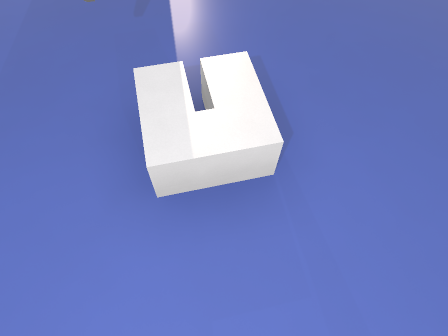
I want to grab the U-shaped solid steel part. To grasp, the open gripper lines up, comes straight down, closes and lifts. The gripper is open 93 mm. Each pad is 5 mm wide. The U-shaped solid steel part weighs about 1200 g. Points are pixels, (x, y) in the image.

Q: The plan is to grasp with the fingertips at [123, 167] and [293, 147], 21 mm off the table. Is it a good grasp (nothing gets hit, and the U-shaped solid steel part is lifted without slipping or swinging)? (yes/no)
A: no
